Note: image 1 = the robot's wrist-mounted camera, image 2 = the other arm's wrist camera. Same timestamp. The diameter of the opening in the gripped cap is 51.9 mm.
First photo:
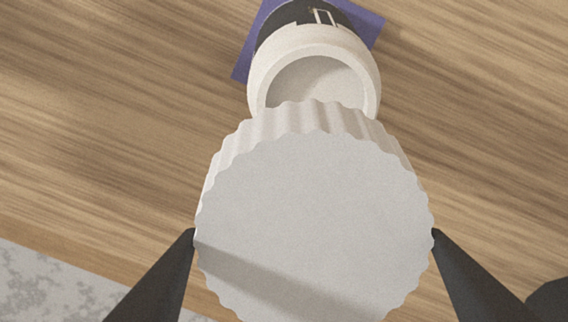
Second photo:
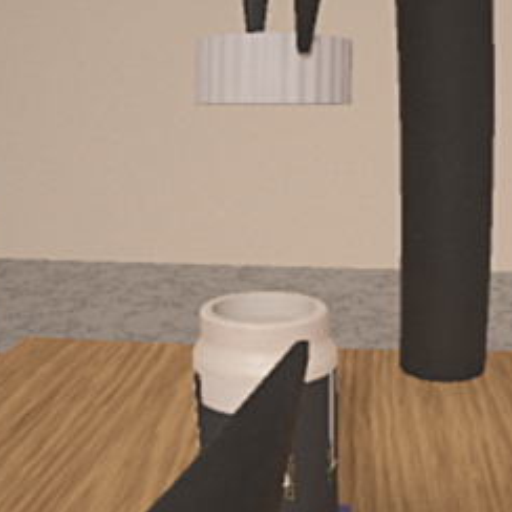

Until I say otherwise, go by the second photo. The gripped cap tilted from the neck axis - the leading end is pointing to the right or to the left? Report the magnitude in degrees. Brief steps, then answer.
Leading end at (273, 104)
20 mm back along its center line: (274, 50)
If it were straight, that would be at (274, 50)
The difference has a component of 0.1 px to the left
At about 2.71 px/mm, that's 0.1 / 2.71 = 0.0 mm
Its rear end leans asin(0.0 / 20) = 0° that way
Final answer: 0°
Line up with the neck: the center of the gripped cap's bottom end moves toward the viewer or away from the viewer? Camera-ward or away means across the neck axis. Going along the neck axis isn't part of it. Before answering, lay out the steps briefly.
The second photo: leading end at (273, 104), neck at (263, 306)
The first photo: leading end at (309, 198), neck at (316, 106)
Let g be the gap along the axis, d the offset away from the second photo's camera, and s the offset to the right in the second photo
s ≈ 3.6 mm
In the second photo it looks 74.2 mm out along the axis: 0.96 g + 0.27 d = 74.2
In the first photo it looks -6.3 mm across the axis (right is positive): 0.89 d - 0.45 s = -6.3
Solving: g = 78.8 mm, d = -5.3 mm
Final answer: Away
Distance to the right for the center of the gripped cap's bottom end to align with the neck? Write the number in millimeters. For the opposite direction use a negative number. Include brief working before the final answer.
Leading end at (273, 104), neck at (263, 306)
Gap along the axis ≈ 78.4 mm
Pushed straight on, it lands at (273, 310)
Its miss has a component of 9.1 px to the right
Scale that way ≈ 2.56 px/mm
Offset = 9.1 / 2.56 = 3.6 mm
Final answer: -3.6
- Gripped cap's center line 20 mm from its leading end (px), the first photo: (313, 235)
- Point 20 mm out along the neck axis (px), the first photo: (319, 122)
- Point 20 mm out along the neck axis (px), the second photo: (263, 256)
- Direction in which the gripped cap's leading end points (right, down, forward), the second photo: [-0.03, 0.98, 0.19]
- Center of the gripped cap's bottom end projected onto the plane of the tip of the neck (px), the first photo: (301, 110)
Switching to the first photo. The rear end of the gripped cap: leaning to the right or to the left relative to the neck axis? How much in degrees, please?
0°
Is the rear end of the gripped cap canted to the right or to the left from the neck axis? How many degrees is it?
0°
